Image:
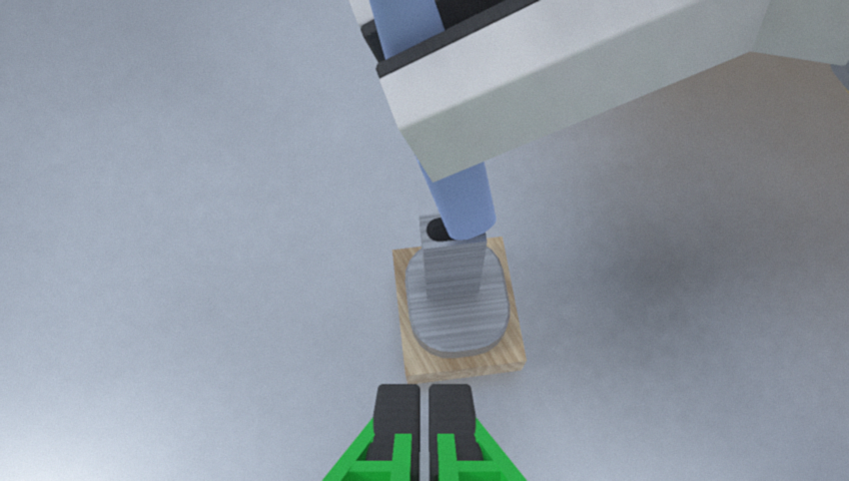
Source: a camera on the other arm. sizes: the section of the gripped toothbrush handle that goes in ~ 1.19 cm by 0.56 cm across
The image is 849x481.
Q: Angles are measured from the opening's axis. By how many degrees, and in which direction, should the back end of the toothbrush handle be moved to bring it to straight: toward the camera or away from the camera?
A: 4°, away from the camera
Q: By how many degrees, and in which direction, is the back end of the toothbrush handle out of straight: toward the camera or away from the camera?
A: 4°, toward the camera
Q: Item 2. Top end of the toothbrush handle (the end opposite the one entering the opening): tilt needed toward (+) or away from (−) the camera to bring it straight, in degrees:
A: -4°
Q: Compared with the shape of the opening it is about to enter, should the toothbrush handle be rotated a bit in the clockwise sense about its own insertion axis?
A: Yes
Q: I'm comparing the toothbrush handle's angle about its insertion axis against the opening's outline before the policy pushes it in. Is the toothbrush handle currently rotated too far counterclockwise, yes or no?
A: Yes.
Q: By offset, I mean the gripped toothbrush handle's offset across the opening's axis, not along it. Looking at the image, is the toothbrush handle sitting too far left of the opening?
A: No
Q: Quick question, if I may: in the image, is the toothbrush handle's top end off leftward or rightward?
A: It is off 9° leftward.
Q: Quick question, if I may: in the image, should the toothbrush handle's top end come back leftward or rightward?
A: It should come back 9° rightward.
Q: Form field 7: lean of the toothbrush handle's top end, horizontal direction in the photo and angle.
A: Left, 9°
